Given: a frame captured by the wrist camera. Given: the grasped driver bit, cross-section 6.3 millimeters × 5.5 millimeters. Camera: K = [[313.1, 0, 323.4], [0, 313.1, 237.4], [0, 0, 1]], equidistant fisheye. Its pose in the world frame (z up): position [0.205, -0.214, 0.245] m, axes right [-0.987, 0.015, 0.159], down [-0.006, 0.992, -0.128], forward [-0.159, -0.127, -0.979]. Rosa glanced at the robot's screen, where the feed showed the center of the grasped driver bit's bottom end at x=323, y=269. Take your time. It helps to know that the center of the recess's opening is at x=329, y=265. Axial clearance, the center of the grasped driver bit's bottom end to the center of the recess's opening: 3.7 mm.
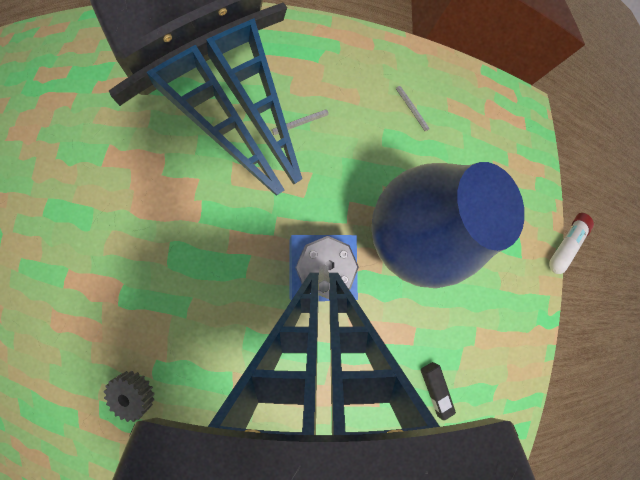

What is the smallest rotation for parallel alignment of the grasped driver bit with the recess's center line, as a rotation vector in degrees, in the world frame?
[11, -9, 0]
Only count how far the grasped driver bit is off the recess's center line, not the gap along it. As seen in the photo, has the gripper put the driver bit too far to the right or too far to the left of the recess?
It has put it too far to the left.
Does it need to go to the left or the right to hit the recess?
right
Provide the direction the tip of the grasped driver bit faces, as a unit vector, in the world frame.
[-0.16, -0.18, -0.97]
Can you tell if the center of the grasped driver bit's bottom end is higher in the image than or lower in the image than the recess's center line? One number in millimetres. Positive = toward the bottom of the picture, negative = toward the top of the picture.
+2.6
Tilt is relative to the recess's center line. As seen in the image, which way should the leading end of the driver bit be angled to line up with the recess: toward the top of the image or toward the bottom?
bottom
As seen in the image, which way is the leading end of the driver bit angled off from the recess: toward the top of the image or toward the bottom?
top
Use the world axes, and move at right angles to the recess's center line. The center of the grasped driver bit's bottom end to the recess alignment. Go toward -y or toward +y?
-y
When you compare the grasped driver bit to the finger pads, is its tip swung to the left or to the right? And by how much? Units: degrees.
0.0 degrees
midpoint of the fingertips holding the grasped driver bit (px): x=323, y=277
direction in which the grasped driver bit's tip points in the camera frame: [0.00, -0.06, 1.00]
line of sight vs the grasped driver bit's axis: 9.0 degrees
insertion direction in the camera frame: [-0.16, 0.13, 0.98]
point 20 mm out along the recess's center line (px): x=335, y=263
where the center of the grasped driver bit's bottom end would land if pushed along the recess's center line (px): x=322, y=269
